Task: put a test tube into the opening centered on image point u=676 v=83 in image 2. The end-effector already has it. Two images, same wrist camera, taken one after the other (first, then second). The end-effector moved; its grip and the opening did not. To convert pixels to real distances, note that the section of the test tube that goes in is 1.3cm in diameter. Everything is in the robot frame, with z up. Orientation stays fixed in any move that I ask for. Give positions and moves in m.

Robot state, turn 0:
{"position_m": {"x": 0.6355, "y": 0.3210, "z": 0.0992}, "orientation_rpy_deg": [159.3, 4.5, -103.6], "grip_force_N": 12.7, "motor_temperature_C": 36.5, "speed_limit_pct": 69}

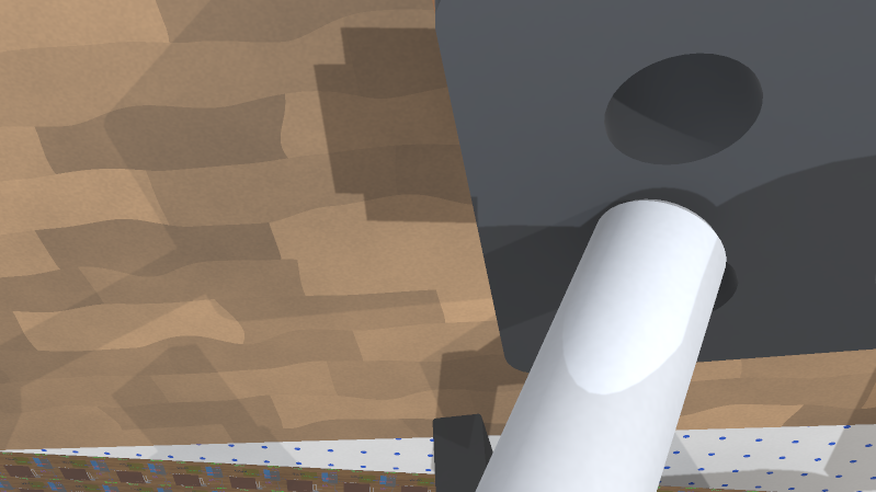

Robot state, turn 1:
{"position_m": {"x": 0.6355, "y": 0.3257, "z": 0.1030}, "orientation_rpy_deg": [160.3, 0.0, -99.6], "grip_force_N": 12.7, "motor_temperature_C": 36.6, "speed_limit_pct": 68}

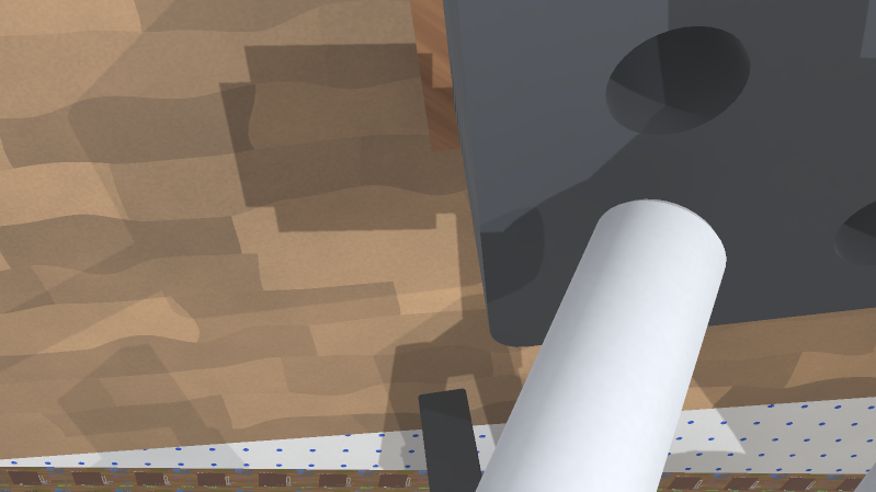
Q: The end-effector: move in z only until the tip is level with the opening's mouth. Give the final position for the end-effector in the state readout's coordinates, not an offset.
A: {"x": 0.6355, "y": 0.3257, "z": 0.0942}
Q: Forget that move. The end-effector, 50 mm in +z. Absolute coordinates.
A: {"x": 0.6355, "y": 0.3257, "z": 0.1530}
